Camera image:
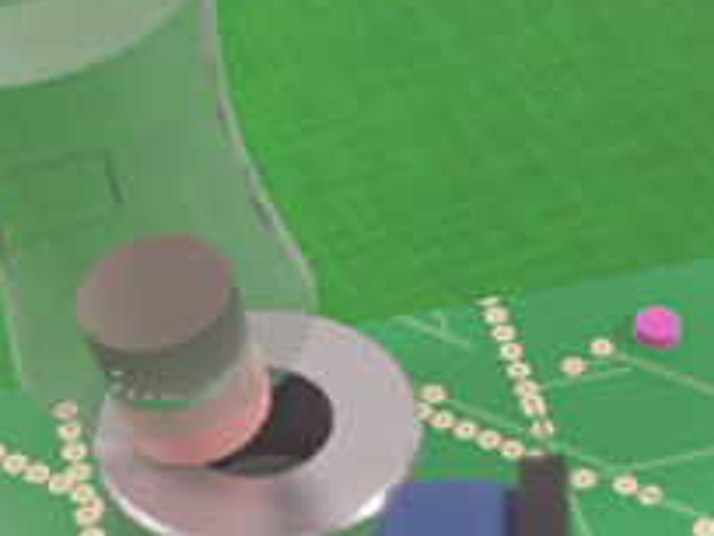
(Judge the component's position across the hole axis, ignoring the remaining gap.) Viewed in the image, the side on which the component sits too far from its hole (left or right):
Left
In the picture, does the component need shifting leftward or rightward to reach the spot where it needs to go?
It needs shifting rightward.
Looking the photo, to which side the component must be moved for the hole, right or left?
Right
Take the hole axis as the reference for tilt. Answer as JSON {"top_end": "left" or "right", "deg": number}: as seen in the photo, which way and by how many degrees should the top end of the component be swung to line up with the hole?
{"top_end": "right", "deg": 9}
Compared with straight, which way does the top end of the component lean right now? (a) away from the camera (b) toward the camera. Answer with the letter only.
b
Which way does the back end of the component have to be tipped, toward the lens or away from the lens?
Away from the lens
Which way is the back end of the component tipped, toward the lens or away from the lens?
Toward the lens
